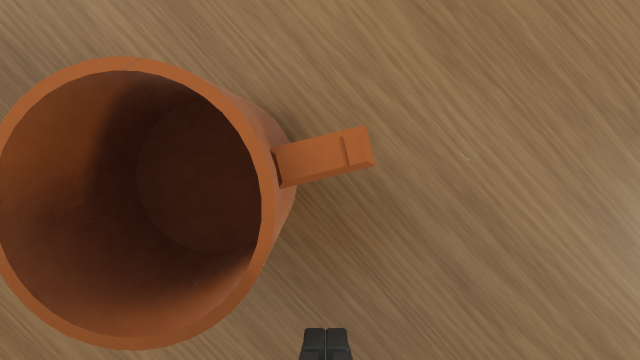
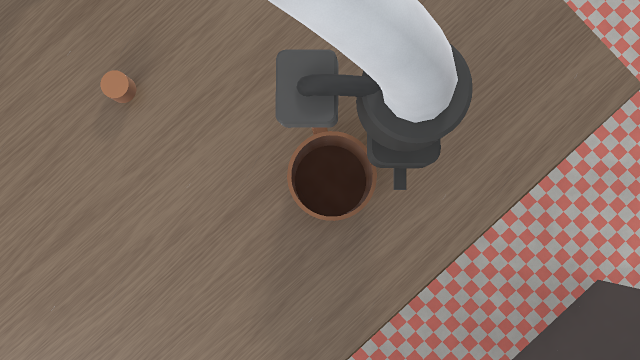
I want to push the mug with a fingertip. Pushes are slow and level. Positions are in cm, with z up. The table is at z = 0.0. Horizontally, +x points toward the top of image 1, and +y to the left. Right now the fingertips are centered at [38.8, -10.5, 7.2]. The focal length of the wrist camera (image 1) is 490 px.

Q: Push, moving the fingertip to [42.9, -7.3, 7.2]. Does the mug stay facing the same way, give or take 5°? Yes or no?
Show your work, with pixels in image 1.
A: The push goes from [325, 358] to [224, 235].
In image 1, it goes mostly up.
The center of mass is at [204, 181]. Projected to the push's height, it's at [182, 189].
The push's line passes through the center of mass.
Pushing up, through the center of mass, slides it with almost no turn.
Answer: Yes
